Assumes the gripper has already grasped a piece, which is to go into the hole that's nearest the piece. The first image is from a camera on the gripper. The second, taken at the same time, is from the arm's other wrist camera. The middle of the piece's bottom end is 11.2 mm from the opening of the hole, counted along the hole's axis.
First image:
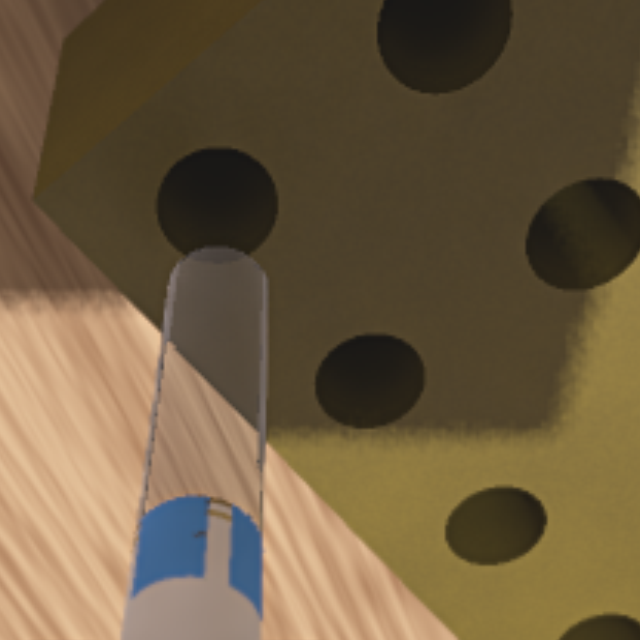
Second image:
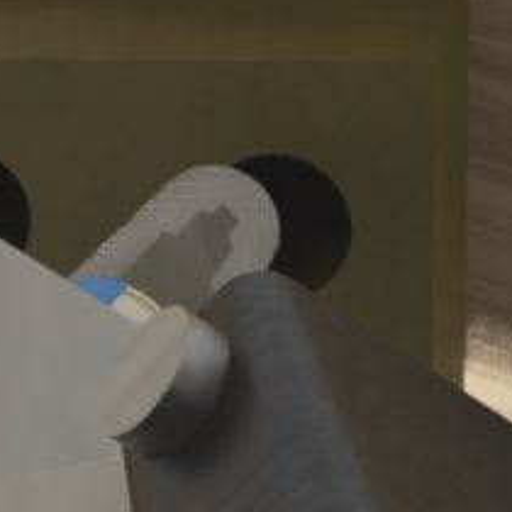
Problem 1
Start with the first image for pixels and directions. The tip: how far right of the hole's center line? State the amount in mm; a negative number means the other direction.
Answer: -0.2
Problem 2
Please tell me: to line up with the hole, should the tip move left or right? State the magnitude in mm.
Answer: right, 0.2 mm
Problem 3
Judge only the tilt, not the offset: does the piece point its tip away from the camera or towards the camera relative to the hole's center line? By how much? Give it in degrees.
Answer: towards, 1°
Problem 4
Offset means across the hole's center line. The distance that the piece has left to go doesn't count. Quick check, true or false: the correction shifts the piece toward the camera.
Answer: True
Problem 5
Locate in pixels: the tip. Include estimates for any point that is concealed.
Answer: [218, 288]
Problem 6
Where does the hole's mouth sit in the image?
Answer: [217, 207]
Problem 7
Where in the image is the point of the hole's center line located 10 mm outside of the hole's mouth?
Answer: [218, 246]
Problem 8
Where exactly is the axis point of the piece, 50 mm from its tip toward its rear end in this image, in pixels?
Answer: [195, 582]
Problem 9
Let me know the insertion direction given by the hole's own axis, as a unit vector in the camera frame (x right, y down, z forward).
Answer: [0.00, -0.68, 0.73]
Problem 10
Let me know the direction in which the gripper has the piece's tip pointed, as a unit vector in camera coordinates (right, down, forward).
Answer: [0.06, -0.70, 0.72]
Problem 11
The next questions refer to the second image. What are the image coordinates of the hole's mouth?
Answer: [275, 227]
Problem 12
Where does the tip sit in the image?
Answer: [216, 226]
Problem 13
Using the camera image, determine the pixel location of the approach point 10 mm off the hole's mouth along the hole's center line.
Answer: [257, 256]
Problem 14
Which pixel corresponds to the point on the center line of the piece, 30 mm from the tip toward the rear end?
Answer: [149, 307]
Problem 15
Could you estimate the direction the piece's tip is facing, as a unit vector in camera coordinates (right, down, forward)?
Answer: [0.29, -0.16, 0.94]
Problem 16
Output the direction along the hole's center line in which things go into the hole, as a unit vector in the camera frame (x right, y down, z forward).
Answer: [0.31, -0.22, 0.93]
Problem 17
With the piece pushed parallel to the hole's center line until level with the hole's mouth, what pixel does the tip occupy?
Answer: [238, 196]
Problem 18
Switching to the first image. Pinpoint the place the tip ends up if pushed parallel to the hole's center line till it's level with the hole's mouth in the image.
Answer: [216, 243]
